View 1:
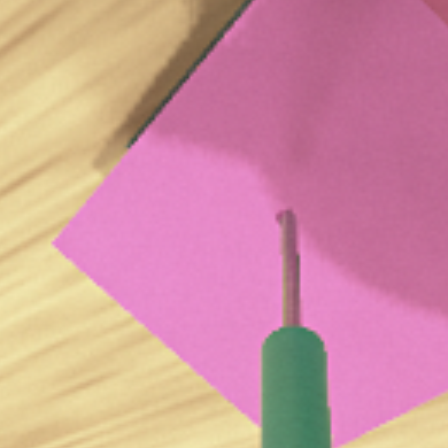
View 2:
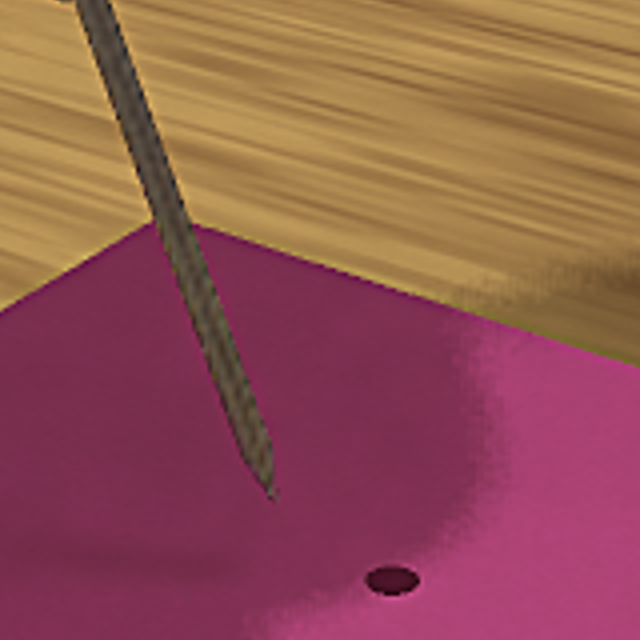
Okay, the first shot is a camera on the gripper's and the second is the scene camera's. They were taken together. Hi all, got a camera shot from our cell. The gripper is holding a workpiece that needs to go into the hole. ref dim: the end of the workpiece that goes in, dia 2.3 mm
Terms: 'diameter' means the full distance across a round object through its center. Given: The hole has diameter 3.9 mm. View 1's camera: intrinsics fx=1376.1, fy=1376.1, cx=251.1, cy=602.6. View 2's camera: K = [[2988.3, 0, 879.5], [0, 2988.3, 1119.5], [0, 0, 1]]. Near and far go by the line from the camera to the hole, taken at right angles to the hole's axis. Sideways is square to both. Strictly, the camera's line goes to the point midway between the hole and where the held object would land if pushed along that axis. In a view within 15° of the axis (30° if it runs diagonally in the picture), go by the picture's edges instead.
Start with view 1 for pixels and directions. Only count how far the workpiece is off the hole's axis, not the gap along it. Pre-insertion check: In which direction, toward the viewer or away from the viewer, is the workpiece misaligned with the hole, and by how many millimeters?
Toward the viewer, 8.4 mm
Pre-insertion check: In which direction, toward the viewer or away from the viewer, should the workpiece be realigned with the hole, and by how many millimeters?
Away from the viewer, 8.4 mm
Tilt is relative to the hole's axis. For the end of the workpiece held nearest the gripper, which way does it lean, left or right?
right
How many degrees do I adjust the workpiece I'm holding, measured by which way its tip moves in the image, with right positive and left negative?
17°
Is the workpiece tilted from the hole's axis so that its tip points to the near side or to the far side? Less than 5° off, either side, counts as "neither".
far side
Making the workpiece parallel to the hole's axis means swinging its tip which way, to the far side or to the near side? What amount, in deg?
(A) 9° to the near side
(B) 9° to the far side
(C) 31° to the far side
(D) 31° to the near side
D
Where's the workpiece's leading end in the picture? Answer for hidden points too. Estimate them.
(289, 209)
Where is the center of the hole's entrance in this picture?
(287, 221)
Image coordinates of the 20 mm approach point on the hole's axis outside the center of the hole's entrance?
(219, 313)
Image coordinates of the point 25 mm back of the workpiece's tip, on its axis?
(291, 301)
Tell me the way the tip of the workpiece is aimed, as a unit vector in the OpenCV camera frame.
[0.01, -0.68, 0.73]
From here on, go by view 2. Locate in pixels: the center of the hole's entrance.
(392, 580)
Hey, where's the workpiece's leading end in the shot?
(275, 502)
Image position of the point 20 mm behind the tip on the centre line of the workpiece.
(172, 220)
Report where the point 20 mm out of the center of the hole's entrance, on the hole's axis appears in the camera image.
(382, 322)
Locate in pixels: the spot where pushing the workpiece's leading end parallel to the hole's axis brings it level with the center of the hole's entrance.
(279, 558)
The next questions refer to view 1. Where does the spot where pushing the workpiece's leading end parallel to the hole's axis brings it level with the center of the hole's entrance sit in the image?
(304, 188)
